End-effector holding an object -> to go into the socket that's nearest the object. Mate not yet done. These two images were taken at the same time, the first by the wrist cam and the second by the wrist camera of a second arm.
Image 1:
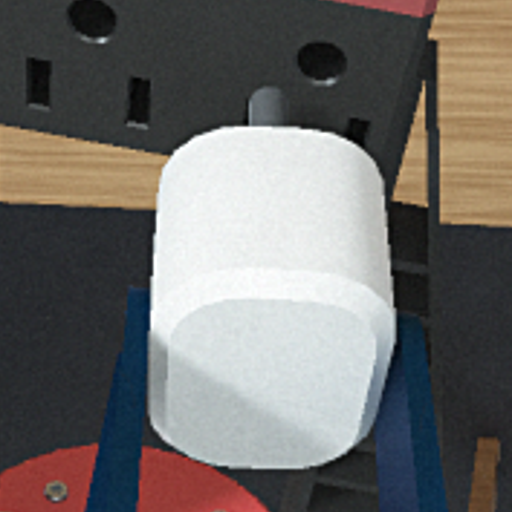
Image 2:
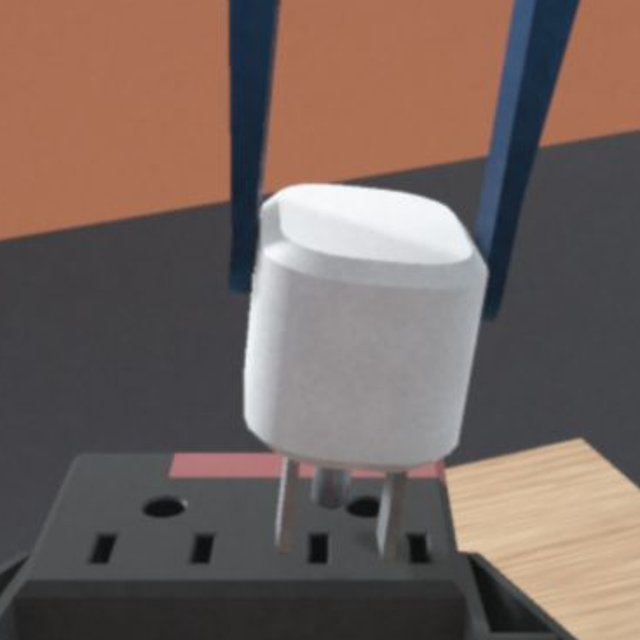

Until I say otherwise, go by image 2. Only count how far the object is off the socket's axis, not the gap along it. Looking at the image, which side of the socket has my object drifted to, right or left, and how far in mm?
Left, 4.8 mm
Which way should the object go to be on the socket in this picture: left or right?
right
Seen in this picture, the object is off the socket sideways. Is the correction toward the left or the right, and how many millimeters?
Toward the right, 4.8 mm
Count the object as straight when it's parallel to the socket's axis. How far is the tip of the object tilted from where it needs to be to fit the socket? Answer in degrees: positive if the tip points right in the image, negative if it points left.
-7°
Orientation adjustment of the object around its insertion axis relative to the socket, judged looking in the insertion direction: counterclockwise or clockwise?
clockwise
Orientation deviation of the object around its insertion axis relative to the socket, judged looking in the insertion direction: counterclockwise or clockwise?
counterclockwise
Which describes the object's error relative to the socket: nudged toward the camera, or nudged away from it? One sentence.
It's nudged toward the camera.
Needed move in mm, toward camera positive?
-4.3 mm
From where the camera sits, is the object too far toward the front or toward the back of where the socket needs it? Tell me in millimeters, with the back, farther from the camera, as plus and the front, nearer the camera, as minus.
-4.3 mm
